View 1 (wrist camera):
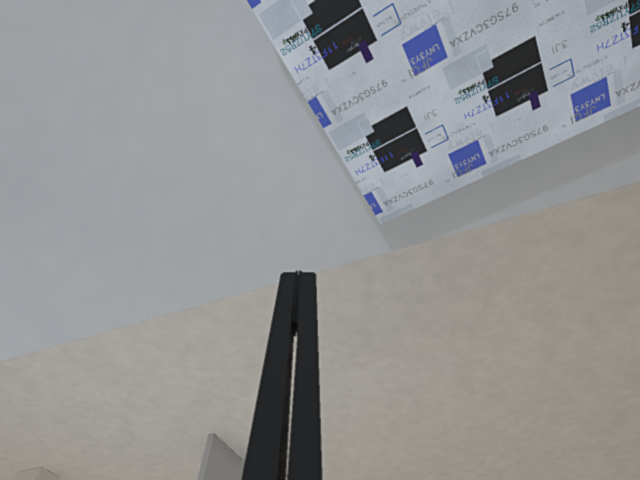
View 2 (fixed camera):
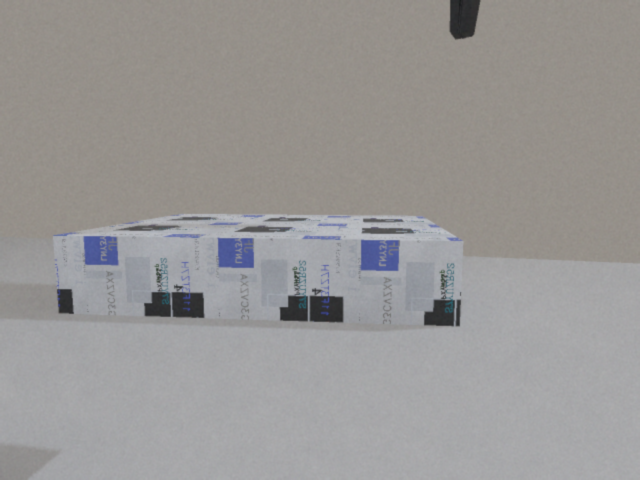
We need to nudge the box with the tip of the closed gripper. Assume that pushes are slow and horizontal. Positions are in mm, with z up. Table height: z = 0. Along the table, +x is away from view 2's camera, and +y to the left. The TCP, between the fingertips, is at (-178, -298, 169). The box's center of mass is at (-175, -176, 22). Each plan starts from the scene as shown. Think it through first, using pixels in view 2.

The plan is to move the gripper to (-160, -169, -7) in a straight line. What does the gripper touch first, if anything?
Path of the gripper's tip: (461, 35) to (273, 289)
Height above the table: 169 mm to -7 mm
After 155 mm, a finger hits the box at (328, 222).
Answer: The box

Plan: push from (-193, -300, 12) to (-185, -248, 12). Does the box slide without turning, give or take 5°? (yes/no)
Center of mass: (280, 253)
Path: (461, 272) to (383, 270)
Looking along the push, its line passes 1 mm right of the center of mass.
That leaves almost no lever to turn it.
Answer: yes
